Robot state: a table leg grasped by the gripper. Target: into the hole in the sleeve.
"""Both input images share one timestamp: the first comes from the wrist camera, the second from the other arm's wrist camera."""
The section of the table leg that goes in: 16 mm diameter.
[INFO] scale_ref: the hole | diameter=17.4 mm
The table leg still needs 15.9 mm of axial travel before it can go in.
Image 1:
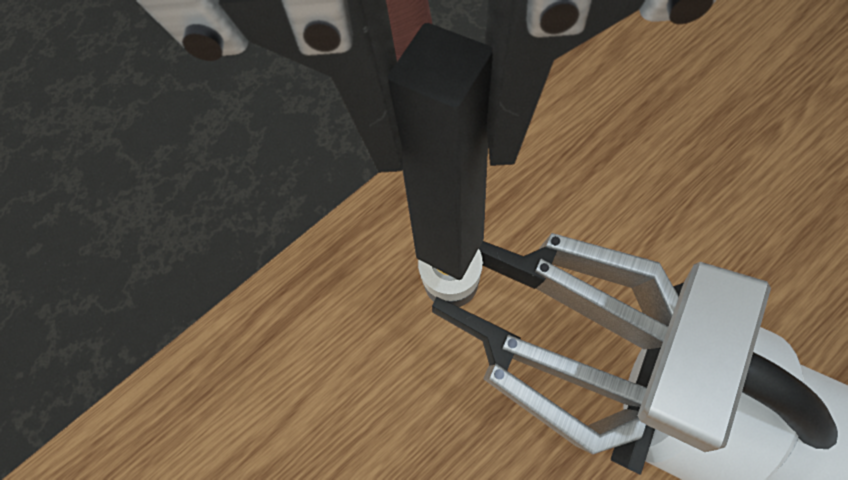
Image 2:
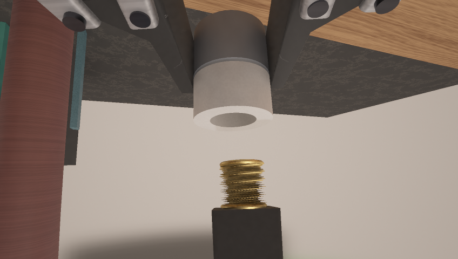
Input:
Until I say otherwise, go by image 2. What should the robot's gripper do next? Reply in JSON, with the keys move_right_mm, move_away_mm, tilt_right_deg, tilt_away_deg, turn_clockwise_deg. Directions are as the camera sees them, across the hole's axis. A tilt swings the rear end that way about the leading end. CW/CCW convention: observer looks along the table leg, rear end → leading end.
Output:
{"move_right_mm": -2.3, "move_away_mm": 1.5, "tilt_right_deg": 0, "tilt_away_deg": 0, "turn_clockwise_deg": 0}
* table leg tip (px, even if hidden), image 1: (450, 258)
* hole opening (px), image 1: (450, 262)
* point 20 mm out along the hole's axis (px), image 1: (449, 249)
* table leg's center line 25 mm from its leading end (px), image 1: (449, 238)
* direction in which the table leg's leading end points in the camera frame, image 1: [0.07, 0.33, 0.94]
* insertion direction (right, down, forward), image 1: [0.07, 0.33, 0.94]
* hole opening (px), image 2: (233, 120)
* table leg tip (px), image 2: (241, 162)
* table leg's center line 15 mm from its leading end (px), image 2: (243, 207)
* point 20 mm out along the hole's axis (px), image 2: (235, 174)
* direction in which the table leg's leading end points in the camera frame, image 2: [-0.04, -0.96, 0.28]
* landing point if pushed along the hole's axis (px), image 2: (239, 119)
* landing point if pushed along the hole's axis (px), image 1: (451, 268)
